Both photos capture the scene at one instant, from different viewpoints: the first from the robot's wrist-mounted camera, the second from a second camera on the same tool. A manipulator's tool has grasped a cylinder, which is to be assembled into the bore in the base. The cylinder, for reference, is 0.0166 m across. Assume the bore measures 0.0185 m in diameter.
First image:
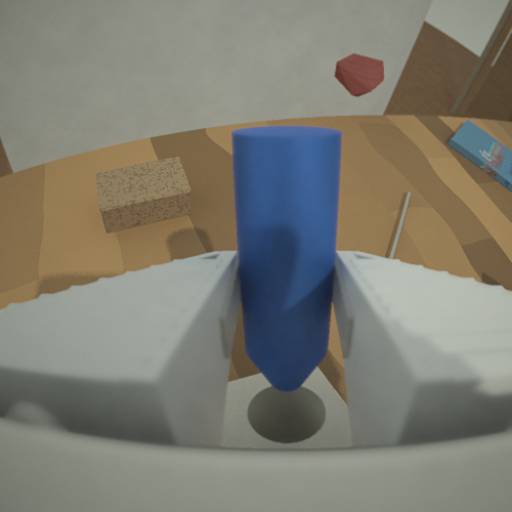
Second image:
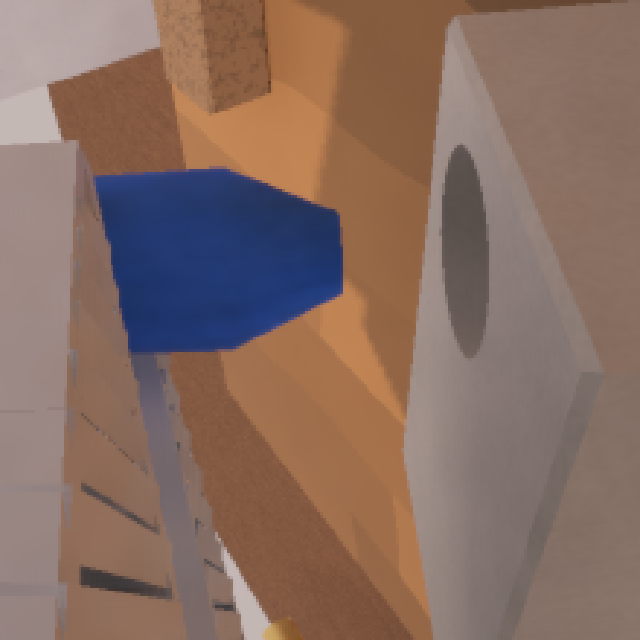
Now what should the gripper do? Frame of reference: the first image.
It's lined up and straight, so guide it straight in.
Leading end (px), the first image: [286, 379]
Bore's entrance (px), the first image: [286, 411]
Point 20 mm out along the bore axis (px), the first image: [287, 346]
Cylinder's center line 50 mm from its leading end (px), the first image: [286, 133]
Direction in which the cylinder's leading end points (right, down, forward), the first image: [0.00, 0.86, 0.50]
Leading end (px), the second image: [340, 253]
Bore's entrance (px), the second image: [462, 251]
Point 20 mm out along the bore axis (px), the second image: [231, 262]
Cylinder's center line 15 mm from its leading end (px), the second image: [173, 261]
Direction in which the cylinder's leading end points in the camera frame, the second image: [0.99, -0.05, -0.15]
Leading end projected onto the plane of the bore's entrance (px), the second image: [461, 247]
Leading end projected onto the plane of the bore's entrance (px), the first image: [286, 410]
